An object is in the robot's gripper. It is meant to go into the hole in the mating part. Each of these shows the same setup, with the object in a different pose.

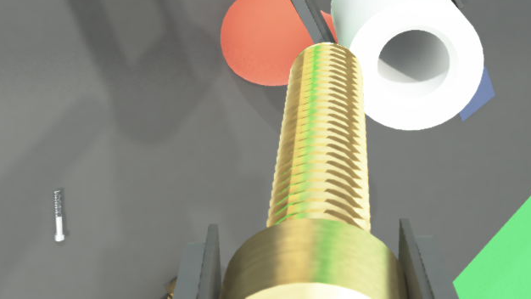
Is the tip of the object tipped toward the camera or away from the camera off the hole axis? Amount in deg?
Toward, 3.0°

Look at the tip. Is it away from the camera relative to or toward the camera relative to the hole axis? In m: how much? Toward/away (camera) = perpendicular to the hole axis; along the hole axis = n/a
Toward, 0.0087 m

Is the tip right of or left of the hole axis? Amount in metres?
Left, 0.0234 m

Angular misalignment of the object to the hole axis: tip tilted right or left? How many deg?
Right, 6.0°
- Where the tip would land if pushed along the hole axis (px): (325, 66)

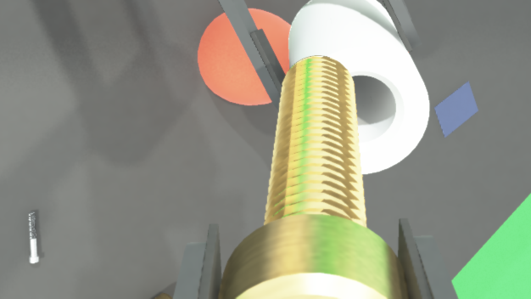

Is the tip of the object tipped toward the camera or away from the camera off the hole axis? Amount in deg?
Toward, 1.3°

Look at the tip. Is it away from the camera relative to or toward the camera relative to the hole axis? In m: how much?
Toward, 0.0101 m

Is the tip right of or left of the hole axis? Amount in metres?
Left, 0.0099 m

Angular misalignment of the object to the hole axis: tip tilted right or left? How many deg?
Right, 3.7°
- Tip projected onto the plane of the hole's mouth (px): (318, 86)

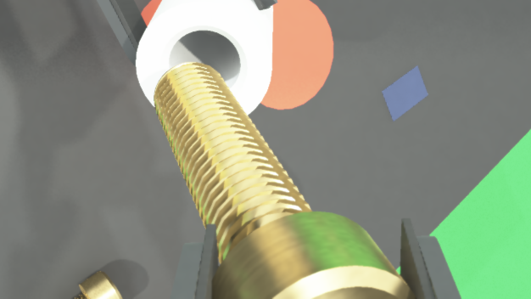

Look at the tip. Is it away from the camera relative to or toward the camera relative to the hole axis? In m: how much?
Away, 0.0034 m

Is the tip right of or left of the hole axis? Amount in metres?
Left, 0.0019 m

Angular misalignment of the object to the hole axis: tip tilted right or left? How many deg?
Left, 17.8°
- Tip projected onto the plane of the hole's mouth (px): (194, 76)

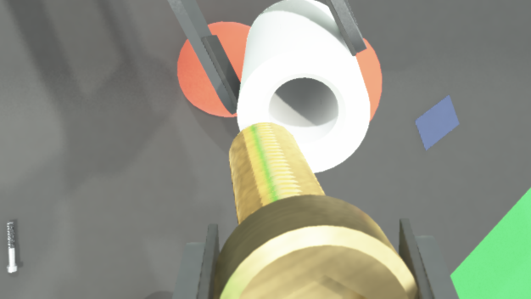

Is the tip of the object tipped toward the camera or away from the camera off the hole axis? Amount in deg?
Away, 10.6°

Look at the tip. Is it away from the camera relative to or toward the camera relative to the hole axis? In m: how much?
Away, 0.0080 m

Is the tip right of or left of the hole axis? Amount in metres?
Left, 0.0115 m

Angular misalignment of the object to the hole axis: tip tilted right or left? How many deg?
Left, 6.0°
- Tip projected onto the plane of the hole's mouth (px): (264, 139)

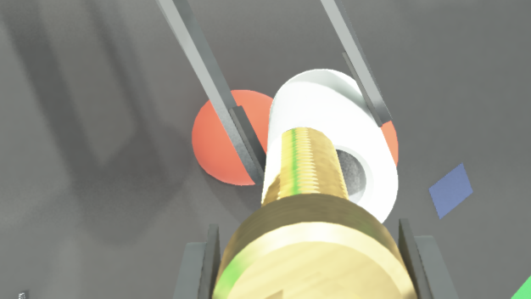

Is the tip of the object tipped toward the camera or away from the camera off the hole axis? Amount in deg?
Away, 6.8°

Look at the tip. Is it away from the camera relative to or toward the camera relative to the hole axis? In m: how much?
Toward, 0.0103 m

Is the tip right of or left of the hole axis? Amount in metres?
Left, 0.0074 m
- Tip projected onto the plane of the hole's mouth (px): (302, 154)

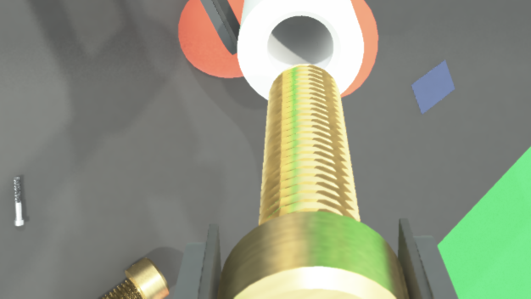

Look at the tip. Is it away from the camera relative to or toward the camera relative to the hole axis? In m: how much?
Away, 0.0046 m

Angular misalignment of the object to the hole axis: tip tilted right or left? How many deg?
Right, 1.1°
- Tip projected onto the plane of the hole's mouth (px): (301, 64)

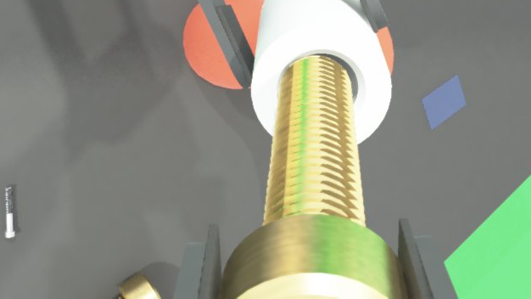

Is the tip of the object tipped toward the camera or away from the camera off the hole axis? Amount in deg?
Toward, 1.1°

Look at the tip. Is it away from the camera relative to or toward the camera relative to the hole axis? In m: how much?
Toward, 0.0015 m

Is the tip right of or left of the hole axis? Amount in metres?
Left, 0.0015 m

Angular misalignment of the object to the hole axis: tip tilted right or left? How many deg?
Right, 2.2°
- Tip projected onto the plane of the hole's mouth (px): (315, 86)

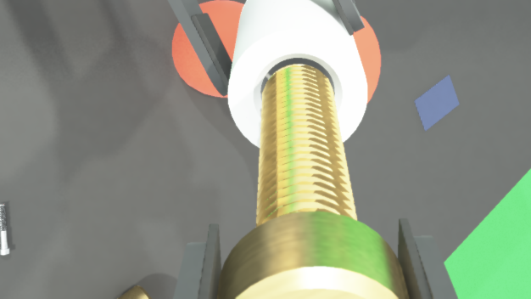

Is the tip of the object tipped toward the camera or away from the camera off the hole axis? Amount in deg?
0.0°

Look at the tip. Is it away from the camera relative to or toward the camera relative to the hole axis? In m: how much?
0.0000 m

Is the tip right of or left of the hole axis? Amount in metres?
0.0000 m

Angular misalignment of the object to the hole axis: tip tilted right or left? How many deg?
0.0°
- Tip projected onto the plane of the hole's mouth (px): (297, 95)
